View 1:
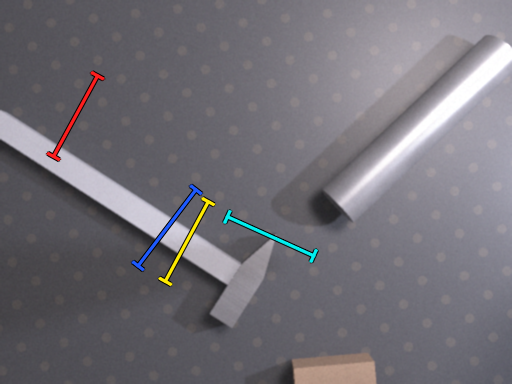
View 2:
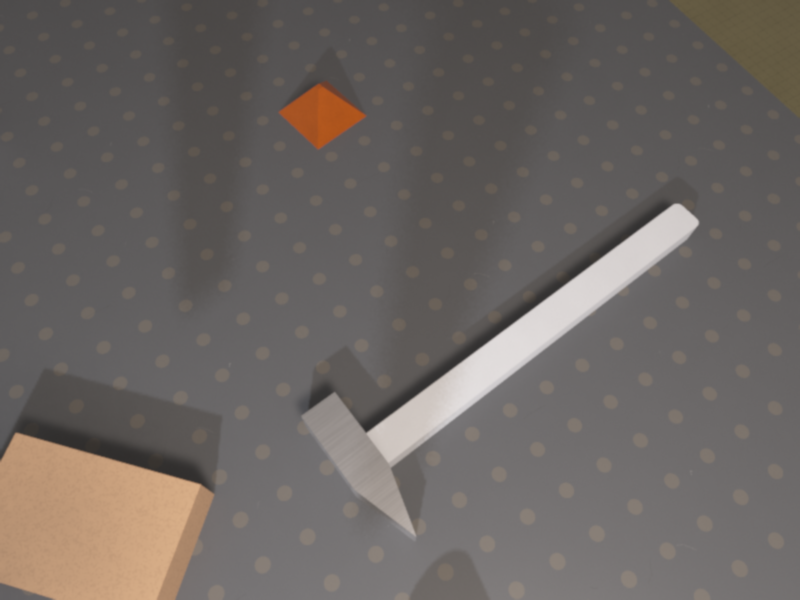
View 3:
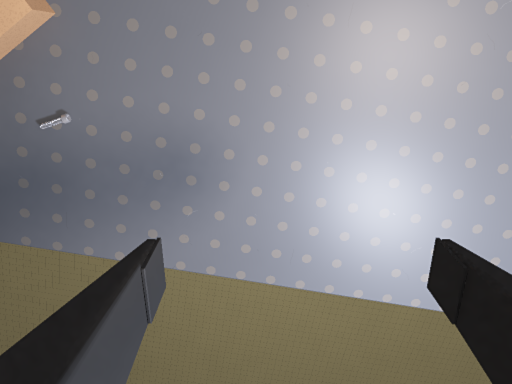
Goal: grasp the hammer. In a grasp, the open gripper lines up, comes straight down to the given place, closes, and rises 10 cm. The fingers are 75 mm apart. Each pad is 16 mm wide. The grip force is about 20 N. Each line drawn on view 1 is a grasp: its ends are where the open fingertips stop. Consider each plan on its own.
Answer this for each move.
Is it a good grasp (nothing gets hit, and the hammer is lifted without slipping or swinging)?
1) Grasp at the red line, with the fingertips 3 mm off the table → No
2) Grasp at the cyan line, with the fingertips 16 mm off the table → Yes
